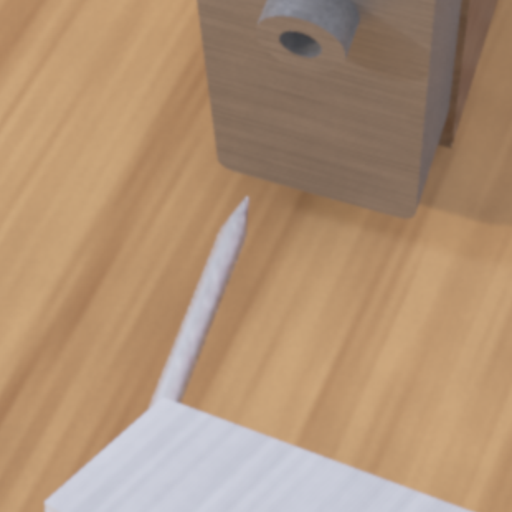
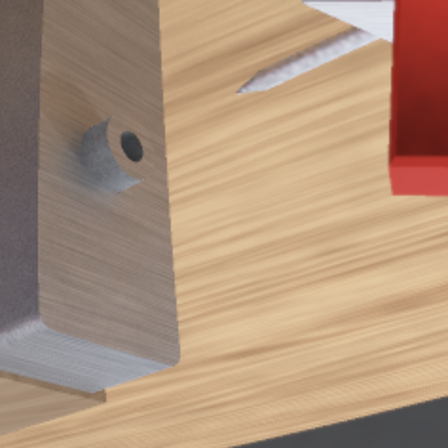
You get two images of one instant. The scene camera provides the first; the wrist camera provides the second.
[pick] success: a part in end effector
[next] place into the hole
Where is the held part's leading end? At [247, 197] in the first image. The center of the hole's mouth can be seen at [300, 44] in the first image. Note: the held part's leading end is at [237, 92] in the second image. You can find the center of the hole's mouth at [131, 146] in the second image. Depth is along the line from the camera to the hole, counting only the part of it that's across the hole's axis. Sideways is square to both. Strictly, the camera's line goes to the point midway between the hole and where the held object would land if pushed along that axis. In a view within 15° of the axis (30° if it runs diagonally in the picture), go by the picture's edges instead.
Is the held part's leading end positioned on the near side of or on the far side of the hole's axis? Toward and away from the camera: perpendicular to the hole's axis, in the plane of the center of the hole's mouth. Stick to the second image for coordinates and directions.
Near side
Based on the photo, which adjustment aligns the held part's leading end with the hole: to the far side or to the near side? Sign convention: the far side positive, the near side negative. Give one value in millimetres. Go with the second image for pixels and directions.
1
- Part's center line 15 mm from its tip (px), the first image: [202, 311]
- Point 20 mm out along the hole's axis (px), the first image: [247, 179]
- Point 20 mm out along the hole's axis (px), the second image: [227, 98]
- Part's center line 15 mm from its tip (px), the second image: [320, 53]
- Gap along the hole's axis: 23 mm
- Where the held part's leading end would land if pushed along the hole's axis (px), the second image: [128, 146]
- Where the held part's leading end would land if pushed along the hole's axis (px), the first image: [307, 44]
